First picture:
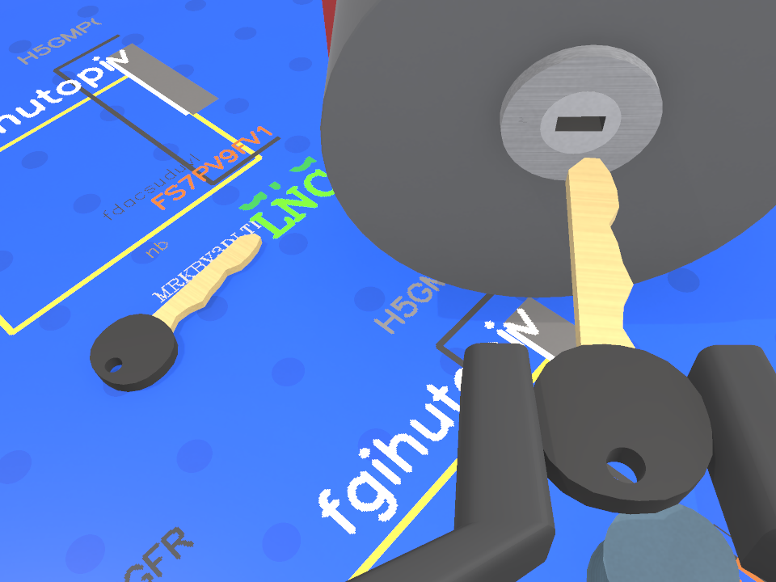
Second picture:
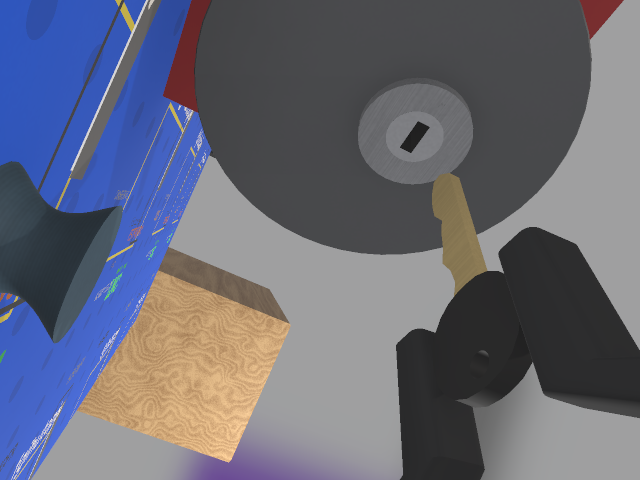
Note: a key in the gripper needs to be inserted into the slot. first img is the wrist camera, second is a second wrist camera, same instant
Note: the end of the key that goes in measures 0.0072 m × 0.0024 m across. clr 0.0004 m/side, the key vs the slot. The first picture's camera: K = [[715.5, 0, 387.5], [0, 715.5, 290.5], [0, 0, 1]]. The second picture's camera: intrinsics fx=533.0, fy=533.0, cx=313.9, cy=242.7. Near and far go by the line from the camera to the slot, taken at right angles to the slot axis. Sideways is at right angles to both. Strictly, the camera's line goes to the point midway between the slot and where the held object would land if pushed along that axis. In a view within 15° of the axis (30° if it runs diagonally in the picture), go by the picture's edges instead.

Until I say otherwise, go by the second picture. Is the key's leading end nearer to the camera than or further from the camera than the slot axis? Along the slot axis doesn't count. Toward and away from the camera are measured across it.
Further
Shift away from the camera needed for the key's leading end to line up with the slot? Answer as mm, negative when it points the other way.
-2.1
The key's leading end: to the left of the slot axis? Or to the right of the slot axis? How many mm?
5.2 mm right
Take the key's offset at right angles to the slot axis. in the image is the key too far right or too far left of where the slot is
too far right
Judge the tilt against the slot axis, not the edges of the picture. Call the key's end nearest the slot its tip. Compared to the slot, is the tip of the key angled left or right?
Left.
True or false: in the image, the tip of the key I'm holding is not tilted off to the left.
False
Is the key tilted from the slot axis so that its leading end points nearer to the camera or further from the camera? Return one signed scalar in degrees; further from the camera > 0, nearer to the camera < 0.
2.1
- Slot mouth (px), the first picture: (580,123)
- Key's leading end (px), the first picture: (590,164)
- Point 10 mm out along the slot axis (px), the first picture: (588,165)
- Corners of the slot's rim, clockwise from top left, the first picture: (557,116), (606,116), (602,131), (554,131)
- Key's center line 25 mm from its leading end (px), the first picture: (603,295)
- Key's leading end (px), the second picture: (441,180)
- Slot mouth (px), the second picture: (414,137)
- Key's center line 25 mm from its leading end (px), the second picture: (461,257)
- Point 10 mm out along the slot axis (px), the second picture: (415,160)
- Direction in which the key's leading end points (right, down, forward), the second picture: [0.05, -0.62, 0.78]
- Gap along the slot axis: 15.5 mm
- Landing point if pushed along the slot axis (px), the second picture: (438,142)
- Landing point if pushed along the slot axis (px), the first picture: (577,97)
